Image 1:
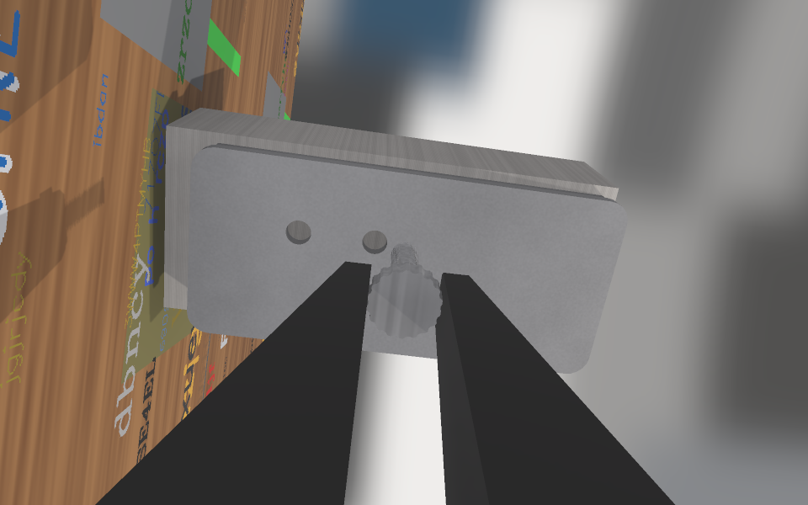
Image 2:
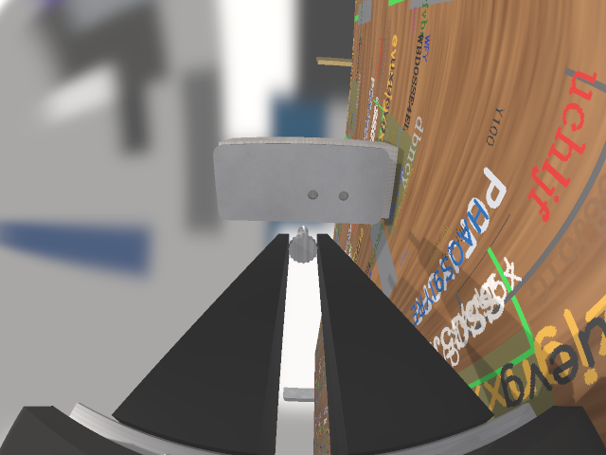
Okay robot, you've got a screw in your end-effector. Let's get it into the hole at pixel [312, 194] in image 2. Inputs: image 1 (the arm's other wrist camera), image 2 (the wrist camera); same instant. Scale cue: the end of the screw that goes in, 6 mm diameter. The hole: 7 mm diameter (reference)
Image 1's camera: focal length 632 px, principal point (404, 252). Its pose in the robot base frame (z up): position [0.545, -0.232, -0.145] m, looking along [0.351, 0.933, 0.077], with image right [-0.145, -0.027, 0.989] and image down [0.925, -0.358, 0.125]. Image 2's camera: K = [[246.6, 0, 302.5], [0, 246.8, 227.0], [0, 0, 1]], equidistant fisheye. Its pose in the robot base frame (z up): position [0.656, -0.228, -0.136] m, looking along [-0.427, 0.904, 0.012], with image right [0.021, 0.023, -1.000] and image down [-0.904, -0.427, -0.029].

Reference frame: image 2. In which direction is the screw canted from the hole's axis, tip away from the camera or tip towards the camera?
away
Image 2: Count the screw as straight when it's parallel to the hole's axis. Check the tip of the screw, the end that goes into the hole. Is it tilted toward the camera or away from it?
Away from it
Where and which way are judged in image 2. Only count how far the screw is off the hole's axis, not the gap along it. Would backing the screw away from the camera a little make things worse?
Yes
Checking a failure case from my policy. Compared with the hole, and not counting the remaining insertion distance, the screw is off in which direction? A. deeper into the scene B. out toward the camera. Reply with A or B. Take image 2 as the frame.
A
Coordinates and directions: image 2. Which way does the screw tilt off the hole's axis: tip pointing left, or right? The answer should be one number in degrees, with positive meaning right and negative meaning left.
-1
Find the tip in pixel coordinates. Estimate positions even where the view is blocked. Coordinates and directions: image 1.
(404, 254)
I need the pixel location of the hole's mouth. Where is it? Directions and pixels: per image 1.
(374, 242)
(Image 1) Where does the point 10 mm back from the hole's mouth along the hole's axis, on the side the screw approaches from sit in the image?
(374, 255)
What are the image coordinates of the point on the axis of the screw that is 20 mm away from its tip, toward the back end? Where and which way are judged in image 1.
(404, 294)
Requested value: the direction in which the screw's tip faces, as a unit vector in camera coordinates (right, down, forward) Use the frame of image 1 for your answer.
[0.00, -0.39, 0.92]
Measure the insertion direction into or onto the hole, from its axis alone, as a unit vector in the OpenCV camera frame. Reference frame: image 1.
[-0.03, -0.36, 0.93]
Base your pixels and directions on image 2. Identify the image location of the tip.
(303, 230)
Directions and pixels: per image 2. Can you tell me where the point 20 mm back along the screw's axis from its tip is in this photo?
(303, 246)
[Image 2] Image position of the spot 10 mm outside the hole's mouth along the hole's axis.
(313, 199)
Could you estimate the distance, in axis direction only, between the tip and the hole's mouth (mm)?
34.2 mm
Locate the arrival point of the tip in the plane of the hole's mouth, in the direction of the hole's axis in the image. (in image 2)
(304, 209)
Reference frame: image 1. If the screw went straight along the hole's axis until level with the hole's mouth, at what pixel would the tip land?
(400, 209)
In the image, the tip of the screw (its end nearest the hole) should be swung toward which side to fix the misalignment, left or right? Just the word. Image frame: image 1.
left
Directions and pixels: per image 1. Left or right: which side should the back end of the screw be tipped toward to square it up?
Right
